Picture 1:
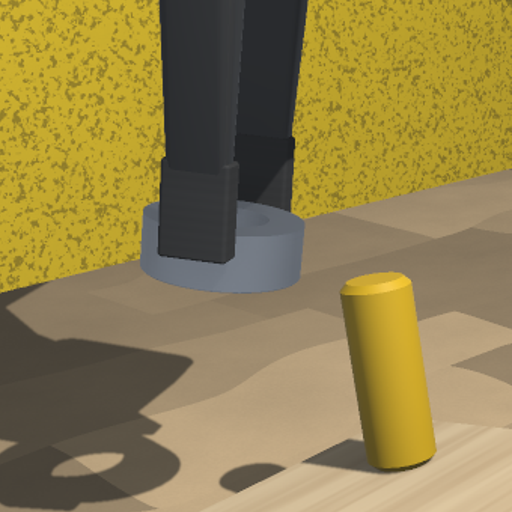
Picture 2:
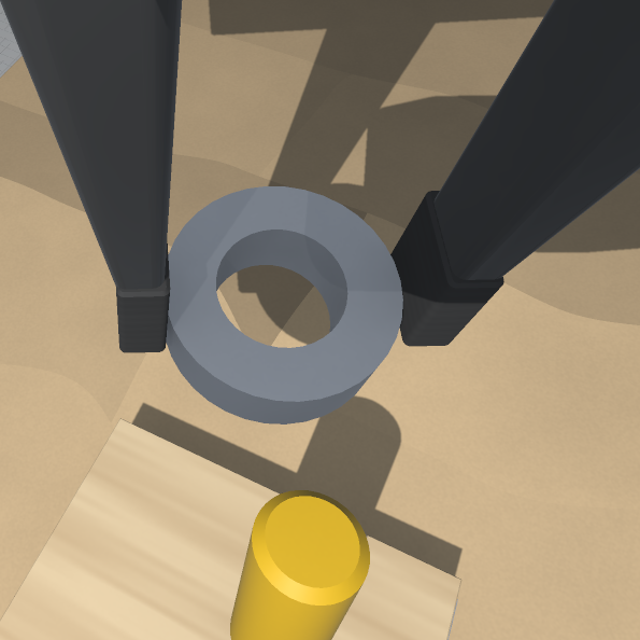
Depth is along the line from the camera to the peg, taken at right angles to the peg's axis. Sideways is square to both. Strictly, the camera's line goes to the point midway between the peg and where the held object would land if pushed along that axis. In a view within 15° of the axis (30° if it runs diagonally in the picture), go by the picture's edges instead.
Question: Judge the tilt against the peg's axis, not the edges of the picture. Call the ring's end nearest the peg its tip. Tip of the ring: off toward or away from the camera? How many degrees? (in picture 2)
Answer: Away, 14°
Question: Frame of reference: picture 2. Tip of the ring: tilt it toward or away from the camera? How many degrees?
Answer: Toward, 14°
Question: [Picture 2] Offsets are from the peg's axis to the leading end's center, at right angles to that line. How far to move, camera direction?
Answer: 31.4 mm toward the camera.
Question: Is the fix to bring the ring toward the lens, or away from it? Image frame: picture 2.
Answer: Toward the lens, 31.4 mm.
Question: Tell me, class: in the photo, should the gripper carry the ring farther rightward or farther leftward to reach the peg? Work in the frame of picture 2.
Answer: It should carry it farther rightward.
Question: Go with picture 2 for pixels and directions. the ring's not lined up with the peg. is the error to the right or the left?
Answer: to the left
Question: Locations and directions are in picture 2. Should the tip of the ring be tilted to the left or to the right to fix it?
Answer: The tip should be tilted to the right.
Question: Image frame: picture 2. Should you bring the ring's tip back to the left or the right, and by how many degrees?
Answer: The right, 5°
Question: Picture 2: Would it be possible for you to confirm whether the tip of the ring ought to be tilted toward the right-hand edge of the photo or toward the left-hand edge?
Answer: It ought to be tilted toward the right-hand edge.
